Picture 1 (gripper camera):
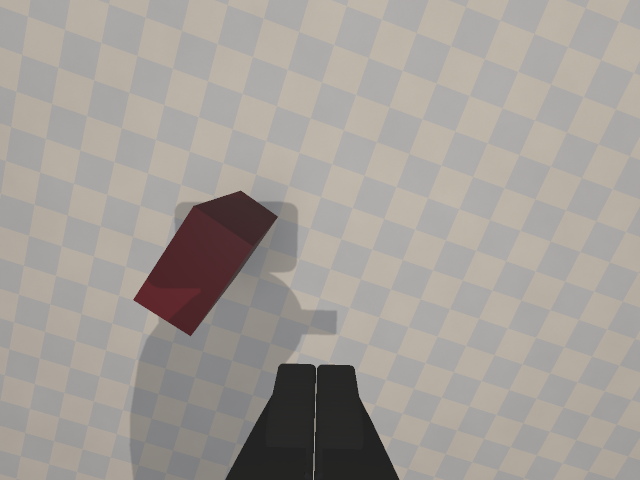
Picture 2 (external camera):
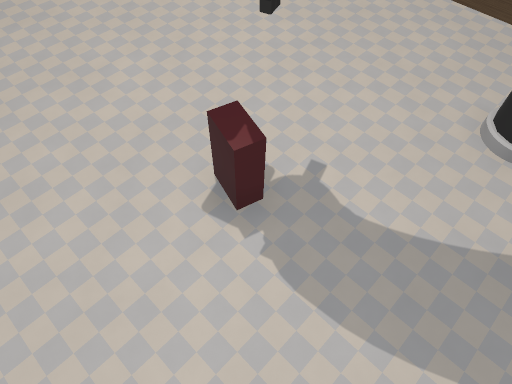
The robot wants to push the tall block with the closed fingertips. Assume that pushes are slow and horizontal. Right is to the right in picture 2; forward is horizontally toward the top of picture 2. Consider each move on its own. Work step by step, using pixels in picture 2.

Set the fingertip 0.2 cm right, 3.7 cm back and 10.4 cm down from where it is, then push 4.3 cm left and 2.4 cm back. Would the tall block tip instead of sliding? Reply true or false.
Center of mass: (237, 158)
Path: (267, 128) to (223, 146)
The push is 7.5 cm up, and the edge of the base is 1.7 cm past the center of mass.
Tipping takes table friction over about 0.2, and most tables have more.
Answer: true

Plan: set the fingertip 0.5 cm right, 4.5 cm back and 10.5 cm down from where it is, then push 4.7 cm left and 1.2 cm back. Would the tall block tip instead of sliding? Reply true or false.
Center of mass: (237, 158)
Path: (271, 135) to (222, 143)
The push is 7.4 cm up, and the edge of the base is 1.9 cm past the center of mass.
Tipping takes table friction over about 0.3, and most tables have more.
Answer: true
